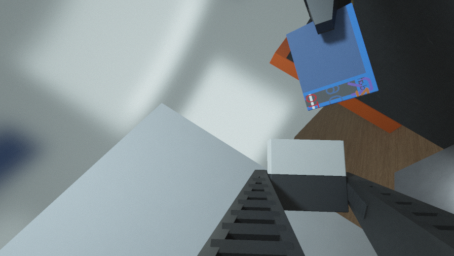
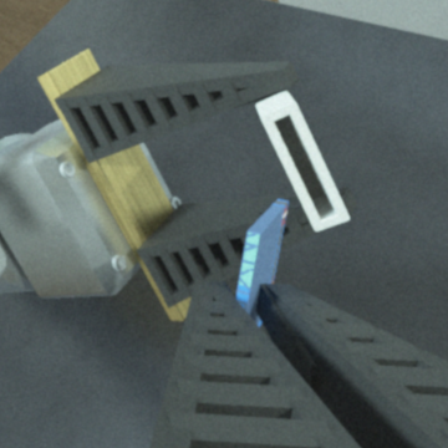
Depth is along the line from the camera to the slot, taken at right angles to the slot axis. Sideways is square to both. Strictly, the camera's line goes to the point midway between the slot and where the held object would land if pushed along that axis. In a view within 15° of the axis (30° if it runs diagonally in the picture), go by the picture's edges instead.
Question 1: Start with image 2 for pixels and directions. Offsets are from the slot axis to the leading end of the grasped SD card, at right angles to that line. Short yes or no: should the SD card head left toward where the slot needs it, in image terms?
No
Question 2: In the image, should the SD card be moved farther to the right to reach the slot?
Yes
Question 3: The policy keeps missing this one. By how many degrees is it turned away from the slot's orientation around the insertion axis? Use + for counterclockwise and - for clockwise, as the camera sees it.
-32°
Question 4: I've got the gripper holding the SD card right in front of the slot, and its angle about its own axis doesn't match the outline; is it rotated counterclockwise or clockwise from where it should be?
It's rotated 32° clockwise from where it should be.
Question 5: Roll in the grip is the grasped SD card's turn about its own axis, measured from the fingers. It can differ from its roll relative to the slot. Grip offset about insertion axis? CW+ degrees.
+4°
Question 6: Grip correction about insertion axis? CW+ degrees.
-4°
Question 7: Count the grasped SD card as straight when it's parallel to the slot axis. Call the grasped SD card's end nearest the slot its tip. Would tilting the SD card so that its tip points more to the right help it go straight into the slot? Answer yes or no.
no
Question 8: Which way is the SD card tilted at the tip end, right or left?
Right
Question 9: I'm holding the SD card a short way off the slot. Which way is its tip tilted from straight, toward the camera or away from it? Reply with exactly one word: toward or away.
away
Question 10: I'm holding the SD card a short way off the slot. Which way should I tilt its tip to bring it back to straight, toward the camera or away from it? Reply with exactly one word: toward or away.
toward
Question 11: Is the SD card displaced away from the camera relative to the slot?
Yes
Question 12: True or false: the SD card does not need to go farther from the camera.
True
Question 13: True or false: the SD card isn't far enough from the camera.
False
